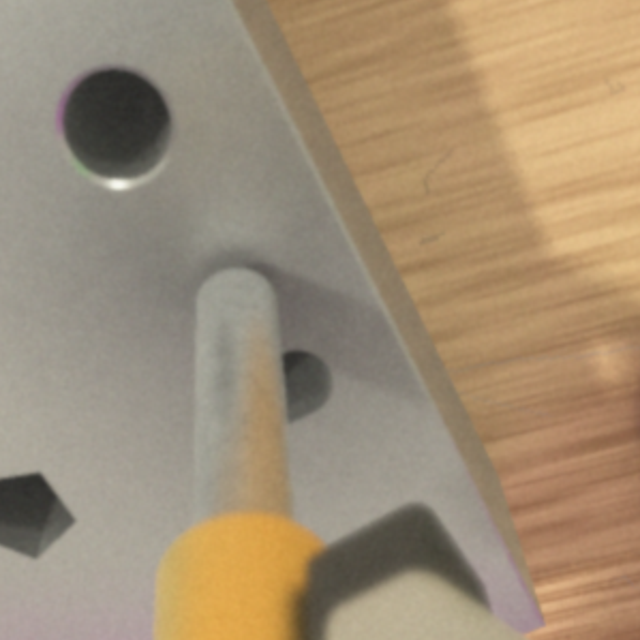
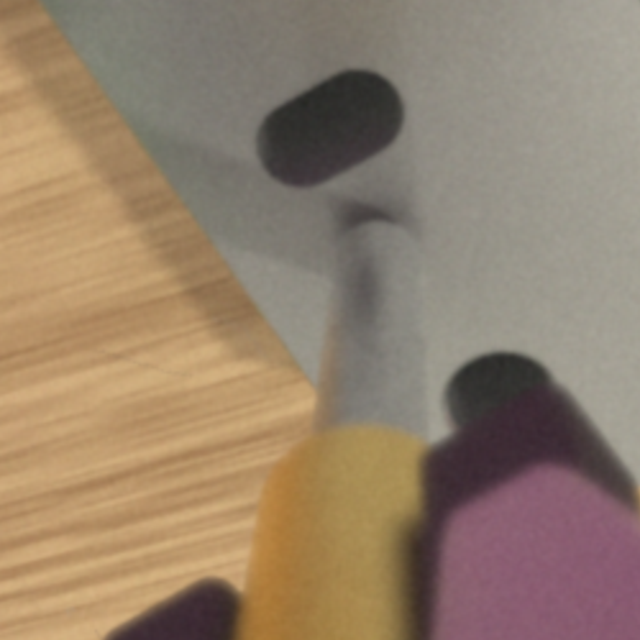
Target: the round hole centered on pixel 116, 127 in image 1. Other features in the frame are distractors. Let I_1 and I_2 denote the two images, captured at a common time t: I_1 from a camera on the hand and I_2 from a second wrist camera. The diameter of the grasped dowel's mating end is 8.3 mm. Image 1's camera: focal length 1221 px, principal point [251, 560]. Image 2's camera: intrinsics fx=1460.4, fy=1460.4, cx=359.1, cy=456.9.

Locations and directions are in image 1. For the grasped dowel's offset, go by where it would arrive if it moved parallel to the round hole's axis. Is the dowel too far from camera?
Yes
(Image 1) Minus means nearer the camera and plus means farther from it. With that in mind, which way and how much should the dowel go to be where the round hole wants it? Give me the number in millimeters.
-15.0 mm
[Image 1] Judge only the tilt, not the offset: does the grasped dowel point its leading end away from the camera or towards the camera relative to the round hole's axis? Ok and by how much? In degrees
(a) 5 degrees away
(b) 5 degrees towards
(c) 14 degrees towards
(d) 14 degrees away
b
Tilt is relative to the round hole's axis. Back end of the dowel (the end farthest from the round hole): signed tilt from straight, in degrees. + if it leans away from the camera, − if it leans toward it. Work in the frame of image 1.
5°
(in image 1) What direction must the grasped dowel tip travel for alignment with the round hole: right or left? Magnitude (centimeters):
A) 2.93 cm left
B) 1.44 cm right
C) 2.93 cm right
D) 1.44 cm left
D
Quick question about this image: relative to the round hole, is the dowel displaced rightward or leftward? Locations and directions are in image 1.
It's displaced rightward.
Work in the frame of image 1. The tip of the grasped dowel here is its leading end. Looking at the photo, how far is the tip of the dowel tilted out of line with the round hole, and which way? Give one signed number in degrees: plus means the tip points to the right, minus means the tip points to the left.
-3°
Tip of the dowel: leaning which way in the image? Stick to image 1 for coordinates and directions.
Left
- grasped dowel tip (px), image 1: [236, 304]
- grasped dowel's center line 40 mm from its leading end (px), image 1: [246, 554]
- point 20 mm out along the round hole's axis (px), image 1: [95, 196]
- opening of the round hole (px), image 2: [500, 401]
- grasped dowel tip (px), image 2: [378, 264]
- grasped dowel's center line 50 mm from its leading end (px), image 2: [362, 575]
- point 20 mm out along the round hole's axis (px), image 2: [518, 525]
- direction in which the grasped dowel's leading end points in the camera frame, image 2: [0.03, -0.50, 0.87]
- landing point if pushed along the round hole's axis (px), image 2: [378, 250]
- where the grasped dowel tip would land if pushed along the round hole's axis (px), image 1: [237, 293]
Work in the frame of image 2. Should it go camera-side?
No.
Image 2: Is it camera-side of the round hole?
Yes.
